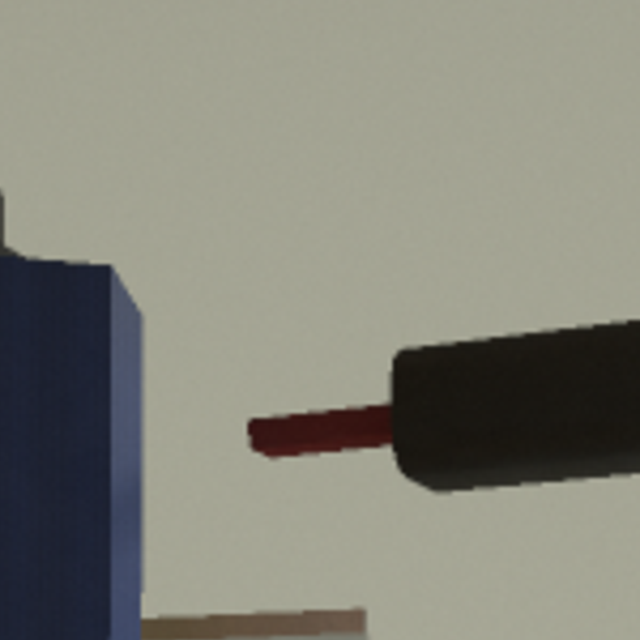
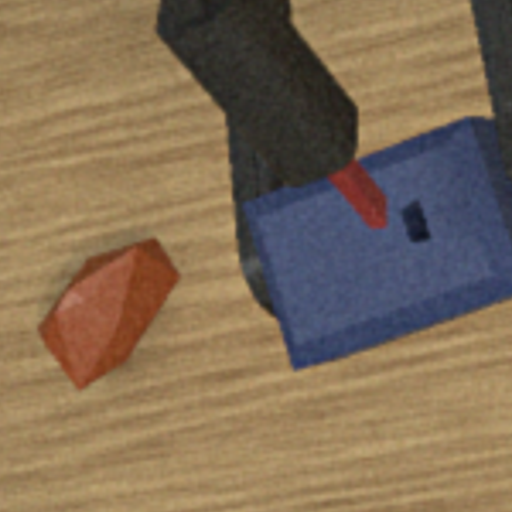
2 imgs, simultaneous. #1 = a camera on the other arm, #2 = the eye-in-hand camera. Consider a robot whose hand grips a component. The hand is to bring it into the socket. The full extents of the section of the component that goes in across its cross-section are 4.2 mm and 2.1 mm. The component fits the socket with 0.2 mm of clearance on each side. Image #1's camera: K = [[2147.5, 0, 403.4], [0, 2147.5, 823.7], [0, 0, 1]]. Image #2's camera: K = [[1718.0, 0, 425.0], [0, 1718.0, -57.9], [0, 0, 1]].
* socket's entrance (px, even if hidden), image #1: (126, 435)
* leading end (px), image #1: (260, 439)
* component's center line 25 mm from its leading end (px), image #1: (602, 402)
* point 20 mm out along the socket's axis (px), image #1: (404, 453)
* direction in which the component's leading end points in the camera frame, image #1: [-0.92, 0.03, 0.39]
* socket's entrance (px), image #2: (415, 222)
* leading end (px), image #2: (379, 215)
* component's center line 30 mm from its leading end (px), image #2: (225, 27)
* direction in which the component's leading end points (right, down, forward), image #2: [0.47, 0.68, 0.56]
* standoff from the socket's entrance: 9.2 mm
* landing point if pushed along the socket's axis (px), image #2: (412, 213)
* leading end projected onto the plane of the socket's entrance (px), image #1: (128, 431)
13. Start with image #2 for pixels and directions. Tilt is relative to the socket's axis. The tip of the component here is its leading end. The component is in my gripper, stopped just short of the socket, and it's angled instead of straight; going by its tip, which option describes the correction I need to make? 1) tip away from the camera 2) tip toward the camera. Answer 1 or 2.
1
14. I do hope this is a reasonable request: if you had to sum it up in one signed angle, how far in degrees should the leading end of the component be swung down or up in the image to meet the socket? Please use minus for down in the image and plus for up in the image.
+38°
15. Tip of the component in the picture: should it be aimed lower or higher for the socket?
higher
